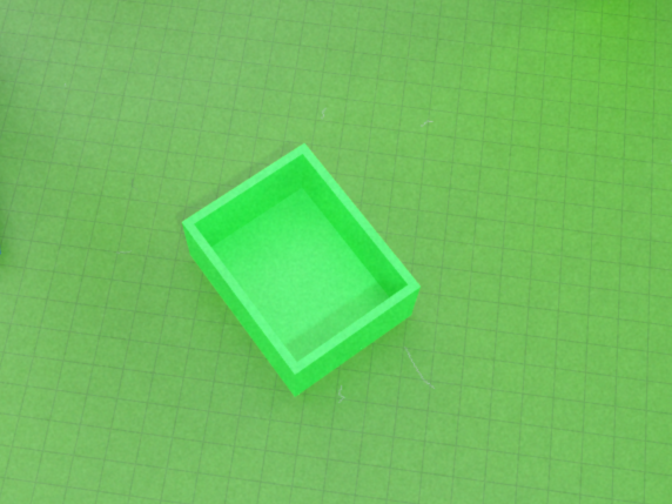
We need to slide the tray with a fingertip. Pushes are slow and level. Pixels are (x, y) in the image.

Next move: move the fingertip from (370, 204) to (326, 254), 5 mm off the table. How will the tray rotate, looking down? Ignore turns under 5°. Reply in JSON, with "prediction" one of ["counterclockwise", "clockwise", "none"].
{"prediction": "none"}
